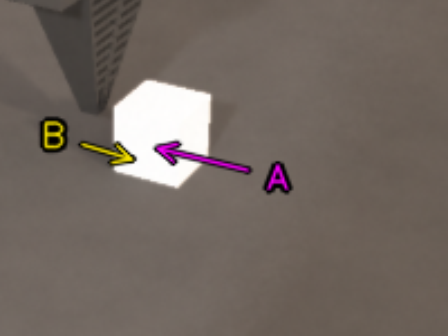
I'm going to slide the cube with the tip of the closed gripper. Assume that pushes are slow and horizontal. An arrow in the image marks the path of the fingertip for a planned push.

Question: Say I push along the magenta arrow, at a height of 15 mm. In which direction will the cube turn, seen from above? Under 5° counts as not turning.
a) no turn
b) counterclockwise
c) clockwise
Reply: c
